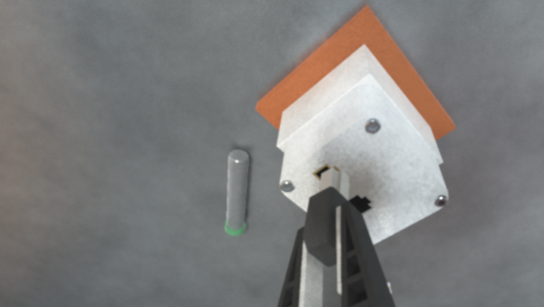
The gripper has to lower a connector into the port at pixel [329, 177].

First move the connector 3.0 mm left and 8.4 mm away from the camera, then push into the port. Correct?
No. Swing the connector's back end 5° right and 4° toward the camera, pivoting on its tip. Then make that move, and push it straight in.
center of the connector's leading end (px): [335, 178]
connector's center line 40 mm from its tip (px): [327, 252]
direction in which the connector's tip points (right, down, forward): [0.09, -0.72, 0.69]
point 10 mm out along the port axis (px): [329, 191]
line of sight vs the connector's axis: 43°
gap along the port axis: 10.7 mm
